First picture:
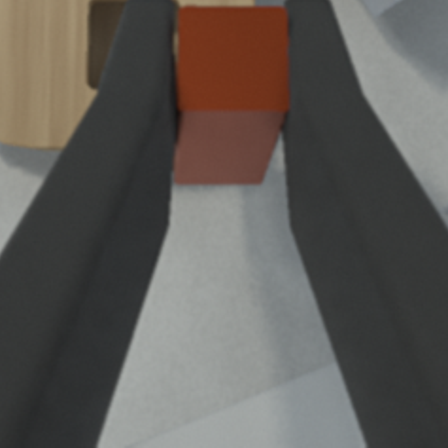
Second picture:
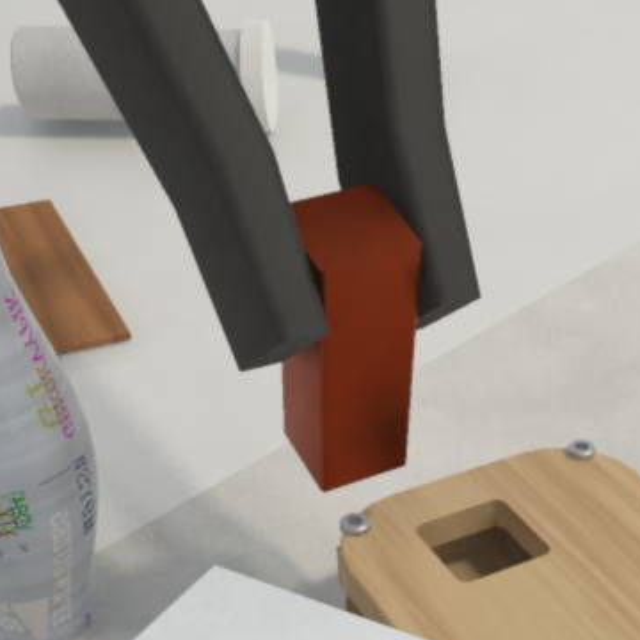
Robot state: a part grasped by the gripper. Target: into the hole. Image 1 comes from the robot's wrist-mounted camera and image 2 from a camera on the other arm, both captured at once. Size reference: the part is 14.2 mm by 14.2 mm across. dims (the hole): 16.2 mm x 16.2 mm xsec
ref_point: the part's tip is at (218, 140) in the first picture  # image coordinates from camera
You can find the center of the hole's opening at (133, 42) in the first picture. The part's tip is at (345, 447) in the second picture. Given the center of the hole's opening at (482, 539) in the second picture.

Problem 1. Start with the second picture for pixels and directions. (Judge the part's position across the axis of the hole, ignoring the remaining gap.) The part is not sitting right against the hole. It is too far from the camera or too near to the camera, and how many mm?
Too far from the camera, by 8.6 mm.

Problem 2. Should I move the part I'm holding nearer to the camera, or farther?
I should move it nearer.

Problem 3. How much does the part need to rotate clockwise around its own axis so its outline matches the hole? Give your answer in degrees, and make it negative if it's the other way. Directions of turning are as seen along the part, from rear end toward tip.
0

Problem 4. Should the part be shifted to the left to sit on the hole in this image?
No

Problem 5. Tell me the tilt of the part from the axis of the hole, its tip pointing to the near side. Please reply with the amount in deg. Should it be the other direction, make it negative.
-13

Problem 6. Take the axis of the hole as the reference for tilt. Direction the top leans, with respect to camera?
Toward the camera.

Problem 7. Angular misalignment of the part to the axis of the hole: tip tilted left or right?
Left

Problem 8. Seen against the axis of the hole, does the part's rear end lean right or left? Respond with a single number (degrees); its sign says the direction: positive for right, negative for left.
+4

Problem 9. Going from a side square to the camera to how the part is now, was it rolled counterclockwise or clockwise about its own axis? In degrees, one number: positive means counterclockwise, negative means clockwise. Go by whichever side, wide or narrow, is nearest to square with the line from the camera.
+27

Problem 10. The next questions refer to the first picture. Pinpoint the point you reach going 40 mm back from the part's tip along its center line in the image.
(233, 58)

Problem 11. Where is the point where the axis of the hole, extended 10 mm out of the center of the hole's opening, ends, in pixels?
(130, 36)

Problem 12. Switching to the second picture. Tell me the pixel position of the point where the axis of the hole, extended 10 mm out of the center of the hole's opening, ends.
(482, 486)

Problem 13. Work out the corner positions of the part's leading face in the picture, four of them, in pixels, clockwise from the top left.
(282, 429), (366, 403), (408, 464), (322, 493)

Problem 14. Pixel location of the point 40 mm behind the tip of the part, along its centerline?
(348, 228)

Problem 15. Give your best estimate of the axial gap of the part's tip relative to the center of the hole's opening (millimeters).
11.8 mm

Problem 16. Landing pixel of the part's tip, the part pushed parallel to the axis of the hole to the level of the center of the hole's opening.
(349, 510)

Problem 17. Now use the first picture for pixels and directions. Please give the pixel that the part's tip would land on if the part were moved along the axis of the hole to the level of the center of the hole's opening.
(216, 142)
